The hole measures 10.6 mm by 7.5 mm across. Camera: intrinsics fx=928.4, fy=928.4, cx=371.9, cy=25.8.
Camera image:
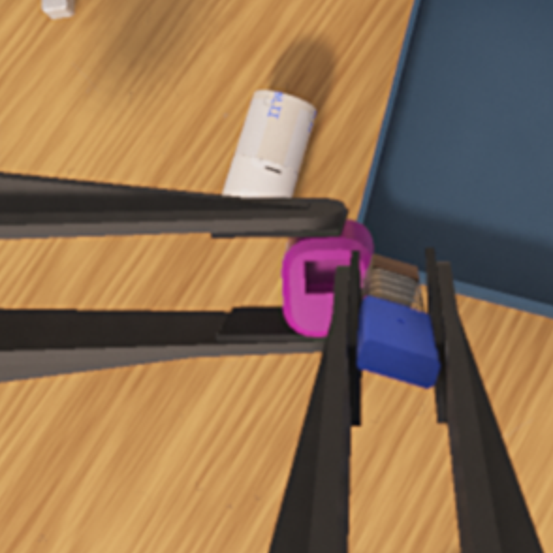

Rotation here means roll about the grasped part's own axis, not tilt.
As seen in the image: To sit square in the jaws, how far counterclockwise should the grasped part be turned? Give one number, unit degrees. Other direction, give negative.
+19.2
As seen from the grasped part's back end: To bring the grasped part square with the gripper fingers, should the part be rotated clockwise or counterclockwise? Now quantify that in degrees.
19.2 degrees counterclockwise
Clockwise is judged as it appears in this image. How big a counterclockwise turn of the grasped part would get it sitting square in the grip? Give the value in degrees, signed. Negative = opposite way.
+19.2
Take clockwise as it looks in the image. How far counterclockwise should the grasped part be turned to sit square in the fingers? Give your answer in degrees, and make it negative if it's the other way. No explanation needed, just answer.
+19.2
